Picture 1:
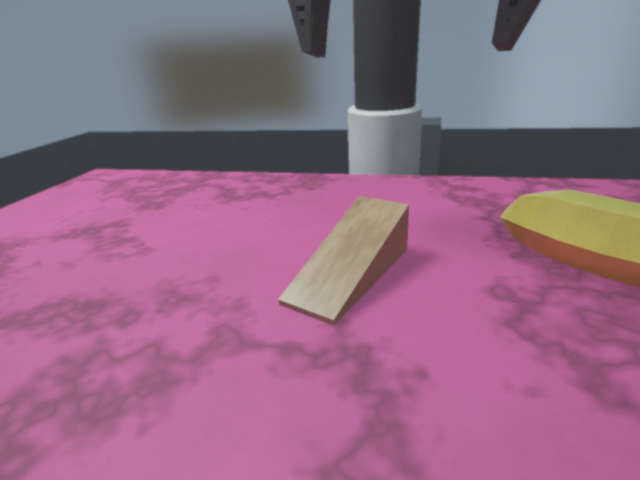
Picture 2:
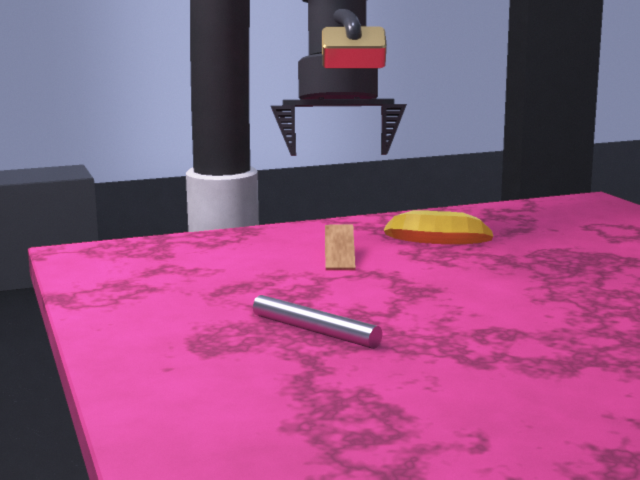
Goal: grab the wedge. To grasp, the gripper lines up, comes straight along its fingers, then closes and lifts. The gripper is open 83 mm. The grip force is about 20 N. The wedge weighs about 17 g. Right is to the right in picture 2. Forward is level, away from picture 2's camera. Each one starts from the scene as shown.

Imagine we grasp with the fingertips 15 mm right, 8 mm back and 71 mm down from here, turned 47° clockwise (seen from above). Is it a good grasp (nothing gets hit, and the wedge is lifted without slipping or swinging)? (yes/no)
no

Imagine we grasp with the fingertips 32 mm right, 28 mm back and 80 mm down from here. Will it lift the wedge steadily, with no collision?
No.

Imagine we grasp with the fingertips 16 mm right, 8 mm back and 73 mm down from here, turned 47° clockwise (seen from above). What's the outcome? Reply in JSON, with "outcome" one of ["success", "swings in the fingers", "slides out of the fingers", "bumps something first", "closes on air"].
{"outcome": "slides out of the fingers"}

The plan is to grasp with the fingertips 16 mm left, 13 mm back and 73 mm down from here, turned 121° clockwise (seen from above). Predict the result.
It slips out as the fingers close.

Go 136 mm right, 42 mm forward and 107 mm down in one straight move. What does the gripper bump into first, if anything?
The banana

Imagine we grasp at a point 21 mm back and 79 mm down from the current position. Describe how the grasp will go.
It's held firmly, and lifts cleanly.

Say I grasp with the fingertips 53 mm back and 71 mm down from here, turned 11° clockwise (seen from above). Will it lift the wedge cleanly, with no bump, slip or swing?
No.

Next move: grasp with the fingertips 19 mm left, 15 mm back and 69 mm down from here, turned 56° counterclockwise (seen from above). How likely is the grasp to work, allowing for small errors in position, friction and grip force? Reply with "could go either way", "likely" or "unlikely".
unlikely

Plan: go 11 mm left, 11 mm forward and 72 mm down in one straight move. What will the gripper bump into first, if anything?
Nothing

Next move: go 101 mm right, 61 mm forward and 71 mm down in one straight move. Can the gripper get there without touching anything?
Yes.

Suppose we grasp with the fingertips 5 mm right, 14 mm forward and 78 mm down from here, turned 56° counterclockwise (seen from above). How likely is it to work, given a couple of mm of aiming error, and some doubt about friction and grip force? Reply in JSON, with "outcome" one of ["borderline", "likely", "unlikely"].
{"outcome": "unlikely"}

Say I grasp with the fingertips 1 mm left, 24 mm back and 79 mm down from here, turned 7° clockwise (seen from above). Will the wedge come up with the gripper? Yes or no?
Yes
